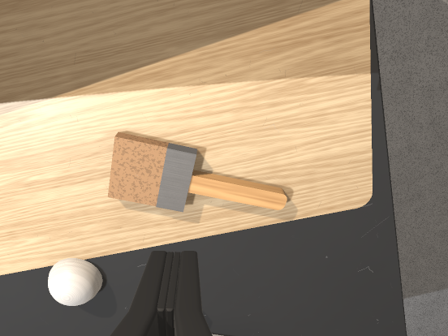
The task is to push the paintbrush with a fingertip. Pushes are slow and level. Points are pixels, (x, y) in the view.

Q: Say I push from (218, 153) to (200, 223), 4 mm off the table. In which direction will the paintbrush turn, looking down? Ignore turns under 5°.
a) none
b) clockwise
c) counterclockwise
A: b

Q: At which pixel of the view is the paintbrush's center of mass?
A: (181, 179)

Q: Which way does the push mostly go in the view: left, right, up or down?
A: down
